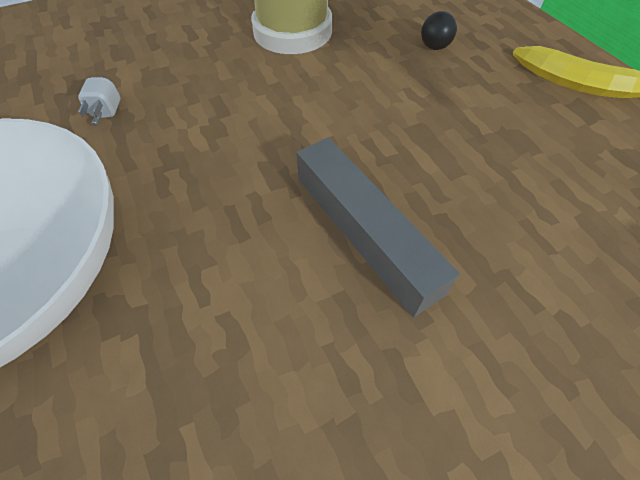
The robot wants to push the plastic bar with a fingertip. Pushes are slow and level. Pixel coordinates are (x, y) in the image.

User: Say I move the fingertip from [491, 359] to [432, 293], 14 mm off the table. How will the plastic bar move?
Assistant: It slides along with almost no turn.
